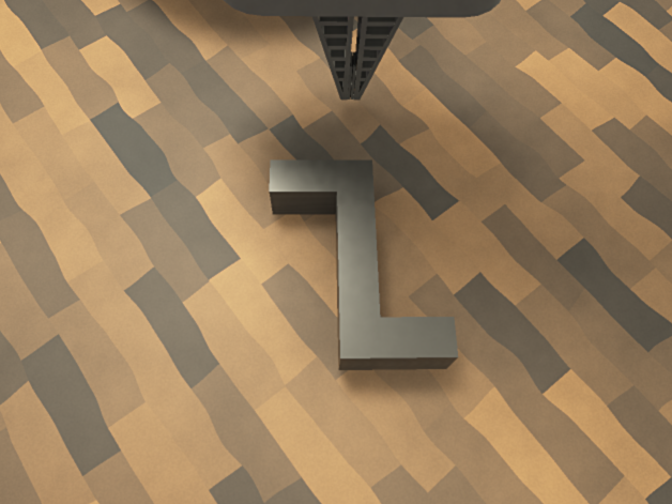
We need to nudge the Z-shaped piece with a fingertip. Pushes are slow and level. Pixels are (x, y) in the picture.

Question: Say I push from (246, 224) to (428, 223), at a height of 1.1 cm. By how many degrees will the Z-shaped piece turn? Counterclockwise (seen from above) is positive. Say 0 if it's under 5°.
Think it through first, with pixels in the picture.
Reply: In the picture, it goes mostly right.
The center of mass is at (356, 261).
The push's line passes above the center of mass.
Pushing right, above the center of mass, turns it clockwise.
Answer: -45
